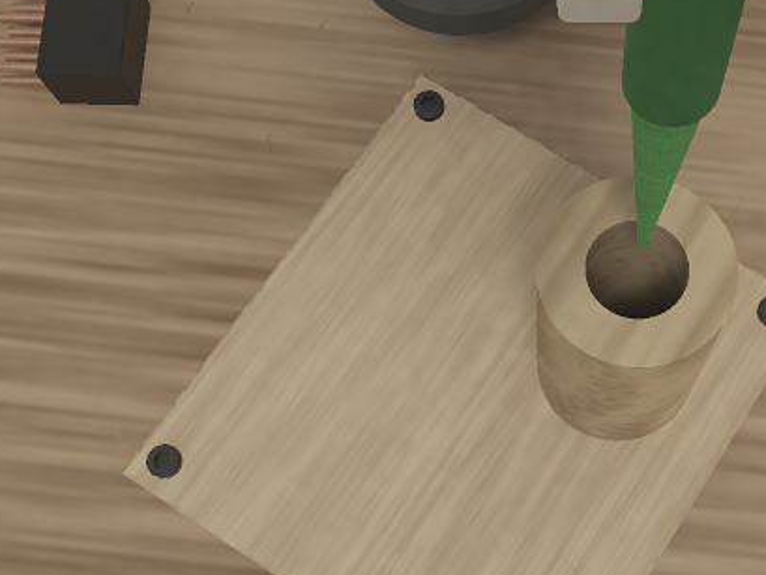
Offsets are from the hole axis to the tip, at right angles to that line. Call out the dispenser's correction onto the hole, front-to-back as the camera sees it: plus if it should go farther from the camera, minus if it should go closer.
-4 mm

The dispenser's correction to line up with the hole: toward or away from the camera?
Toward

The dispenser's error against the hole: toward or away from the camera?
Away

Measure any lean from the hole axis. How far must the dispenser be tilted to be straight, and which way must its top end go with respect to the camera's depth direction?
2 degrees, top end away from the camera
